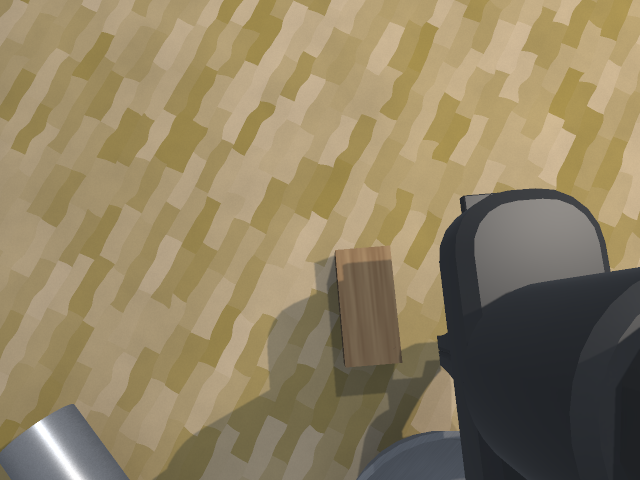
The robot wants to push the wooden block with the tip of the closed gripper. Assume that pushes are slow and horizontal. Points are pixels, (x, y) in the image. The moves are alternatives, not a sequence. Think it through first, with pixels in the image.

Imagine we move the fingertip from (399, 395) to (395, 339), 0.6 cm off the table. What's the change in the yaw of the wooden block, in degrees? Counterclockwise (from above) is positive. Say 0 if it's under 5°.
Center of mass: (366, 305)
Looking along the push, its line passes 1.6 cm right of the center of mass.
Pushing on the right turns it counterclockwise.
Answer: 9

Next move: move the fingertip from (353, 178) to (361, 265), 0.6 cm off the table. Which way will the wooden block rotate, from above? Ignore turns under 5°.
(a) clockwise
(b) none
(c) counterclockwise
Center of mass: (366, 305)
The line of the push goes through the center of mass.
That leaves almost no lever to turn it.
Answer: b

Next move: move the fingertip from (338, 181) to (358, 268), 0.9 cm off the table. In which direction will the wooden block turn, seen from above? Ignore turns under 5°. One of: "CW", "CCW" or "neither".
Center of mass: (366, 305)
Looking along the push, its line passes 0.1 cm left of the center of mass.
That leaves almost no lever to turn it.
Answer: neither

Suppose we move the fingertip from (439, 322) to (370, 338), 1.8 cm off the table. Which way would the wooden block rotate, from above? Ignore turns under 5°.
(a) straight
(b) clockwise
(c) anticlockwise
Center of mass: (366, 305)
Looking along the push, its line passes 1.8 cm left of the center of mass.
Pushing on the left turns it clockwise.
Answer: b

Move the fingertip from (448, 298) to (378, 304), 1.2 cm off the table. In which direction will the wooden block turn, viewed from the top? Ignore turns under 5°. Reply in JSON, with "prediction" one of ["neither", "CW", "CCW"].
Center of mass: (366, 305)
The line of the push goes through the center of mass.
That leaves almost no lever to turn it.
Answer: {"prediction": "neither"}
